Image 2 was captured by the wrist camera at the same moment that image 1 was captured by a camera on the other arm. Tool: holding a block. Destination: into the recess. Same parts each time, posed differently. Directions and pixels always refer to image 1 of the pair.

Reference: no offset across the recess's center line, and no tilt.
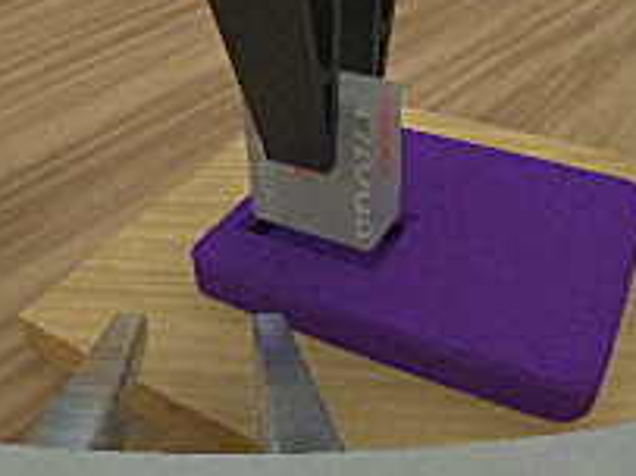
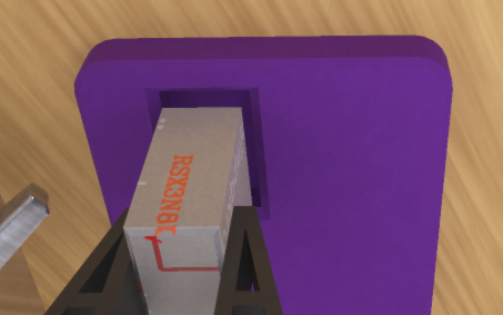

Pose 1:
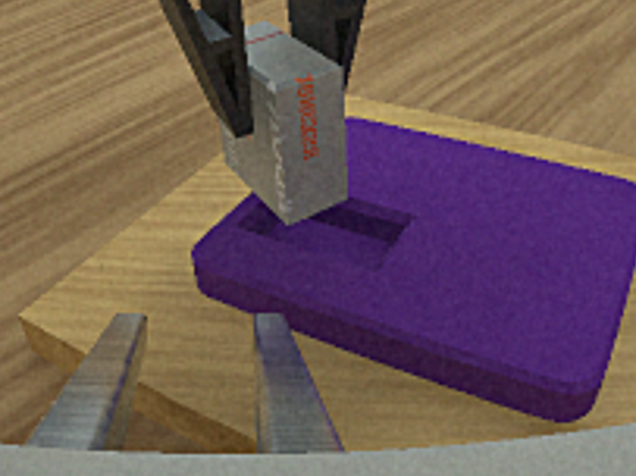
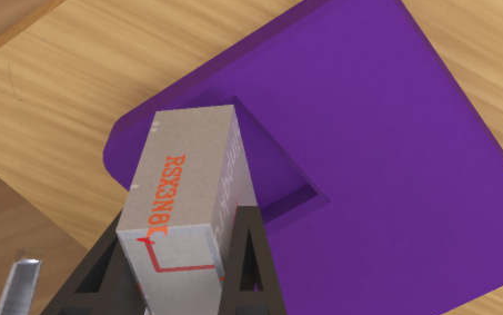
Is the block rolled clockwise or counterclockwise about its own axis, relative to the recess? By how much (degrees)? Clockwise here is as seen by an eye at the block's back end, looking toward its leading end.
clockwise, 28°
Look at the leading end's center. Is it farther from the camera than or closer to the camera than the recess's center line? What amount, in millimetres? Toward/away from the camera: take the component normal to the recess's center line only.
farther, 5.7 mm
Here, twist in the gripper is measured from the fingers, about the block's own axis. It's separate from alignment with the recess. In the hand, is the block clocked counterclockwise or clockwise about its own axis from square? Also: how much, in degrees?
counterclockwise, 5°
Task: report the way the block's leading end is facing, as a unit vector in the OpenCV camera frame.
[0.12, 0.83, 0.55]

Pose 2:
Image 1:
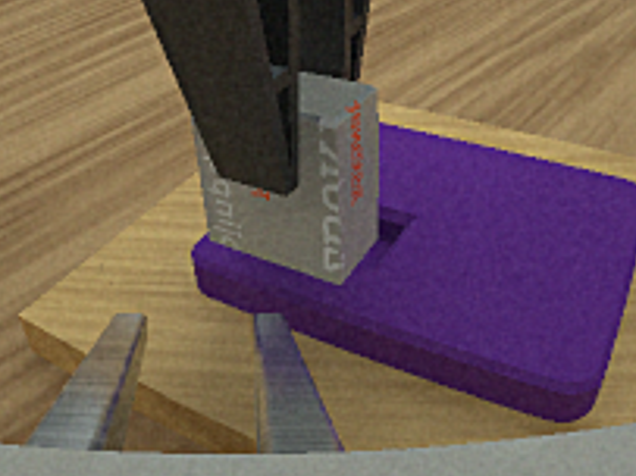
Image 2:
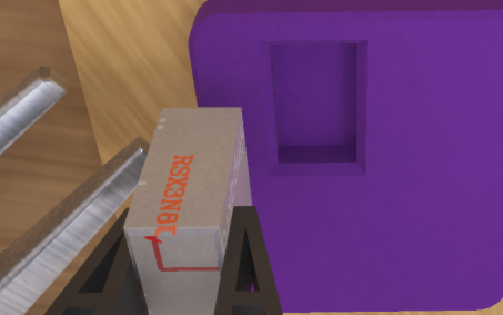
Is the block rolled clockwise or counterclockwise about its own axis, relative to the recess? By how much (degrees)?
0°
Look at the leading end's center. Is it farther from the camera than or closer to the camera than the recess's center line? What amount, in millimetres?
closer, 19.8 mm
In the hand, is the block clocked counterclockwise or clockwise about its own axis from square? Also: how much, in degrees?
0°
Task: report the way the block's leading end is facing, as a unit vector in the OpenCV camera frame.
[0.10, 0.86, 0.50]
